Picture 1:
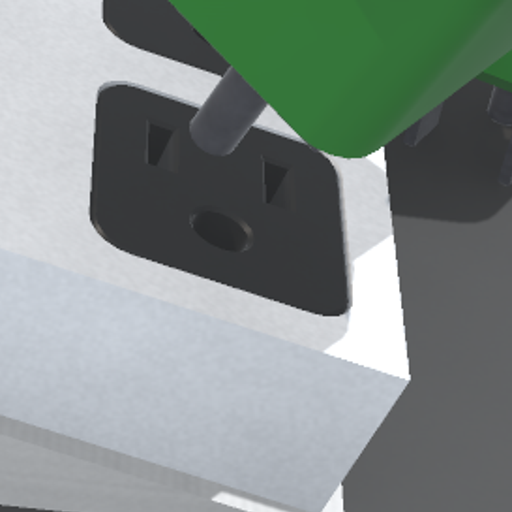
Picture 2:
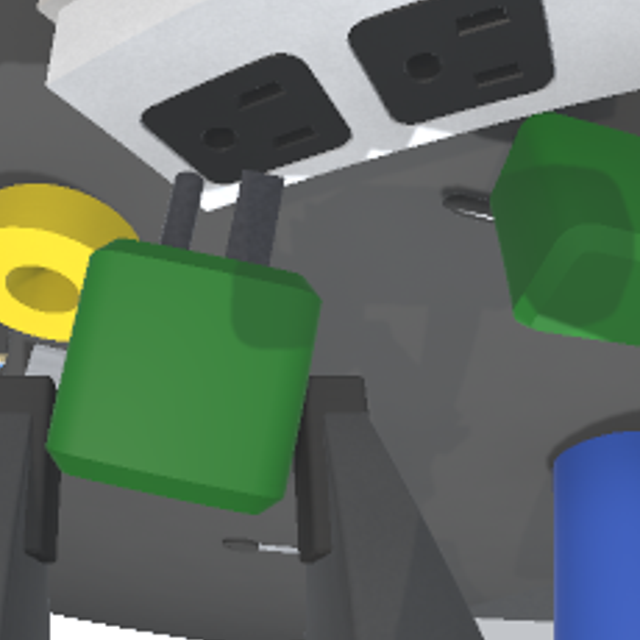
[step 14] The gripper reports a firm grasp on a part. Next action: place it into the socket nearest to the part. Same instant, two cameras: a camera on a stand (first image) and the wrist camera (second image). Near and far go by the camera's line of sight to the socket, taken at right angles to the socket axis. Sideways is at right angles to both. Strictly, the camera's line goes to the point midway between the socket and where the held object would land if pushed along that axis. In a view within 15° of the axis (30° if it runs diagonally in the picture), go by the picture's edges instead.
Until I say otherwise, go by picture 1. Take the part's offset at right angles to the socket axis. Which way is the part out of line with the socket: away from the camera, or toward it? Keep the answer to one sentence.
It is out of line toward the camera.

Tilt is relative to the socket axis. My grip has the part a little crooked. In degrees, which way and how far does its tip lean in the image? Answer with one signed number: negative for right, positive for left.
7°

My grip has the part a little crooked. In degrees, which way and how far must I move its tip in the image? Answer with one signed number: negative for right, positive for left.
-7°

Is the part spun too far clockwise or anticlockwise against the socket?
clockwise

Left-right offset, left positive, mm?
1 mm

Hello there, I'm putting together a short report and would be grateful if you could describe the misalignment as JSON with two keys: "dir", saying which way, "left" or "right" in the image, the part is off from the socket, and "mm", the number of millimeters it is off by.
{"dir": "left", "mm": 1}

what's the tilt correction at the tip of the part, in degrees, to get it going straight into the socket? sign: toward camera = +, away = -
+15°
